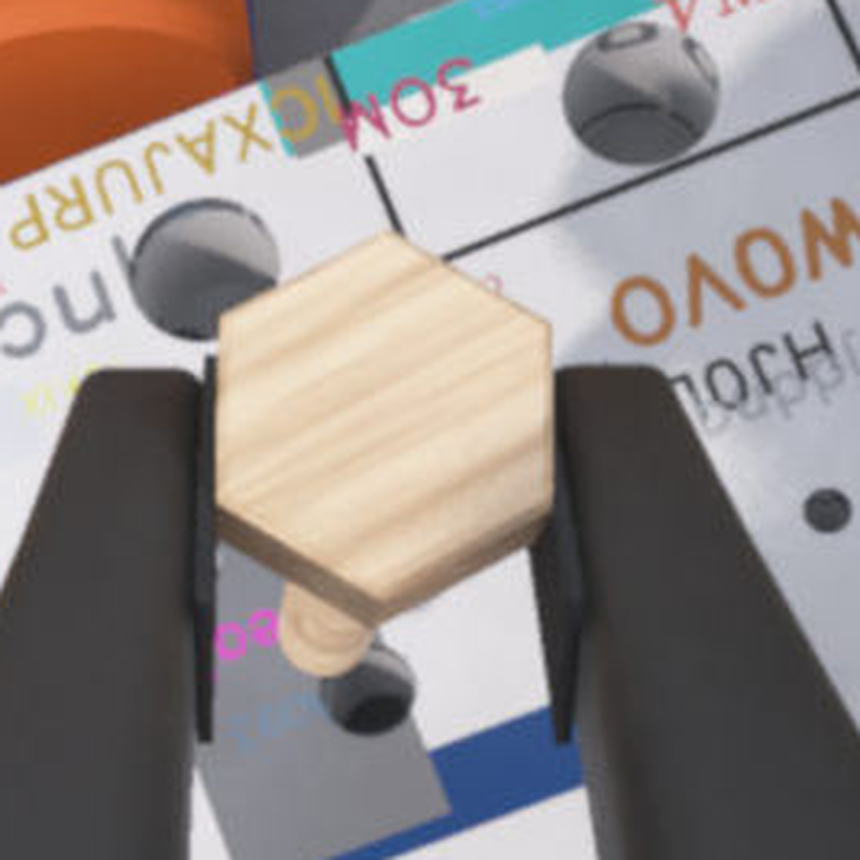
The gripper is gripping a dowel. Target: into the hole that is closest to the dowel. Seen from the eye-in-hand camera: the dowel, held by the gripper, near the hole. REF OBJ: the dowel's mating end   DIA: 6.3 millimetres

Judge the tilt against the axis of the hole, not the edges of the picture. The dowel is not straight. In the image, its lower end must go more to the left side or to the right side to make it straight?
right
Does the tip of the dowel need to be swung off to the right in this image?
Yes.
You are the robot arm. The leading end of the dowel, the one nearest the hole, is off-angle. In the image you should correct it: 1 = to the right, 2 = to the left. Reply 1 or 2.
1
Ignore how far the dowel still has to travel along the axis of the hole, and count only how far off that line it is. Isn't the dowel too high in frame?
Yes
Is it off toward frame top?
Yes
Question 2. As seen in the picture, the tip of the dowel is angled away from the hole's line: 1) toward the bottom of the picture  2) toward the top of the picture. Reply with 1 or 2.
2
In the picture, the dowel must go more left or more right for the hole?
More right
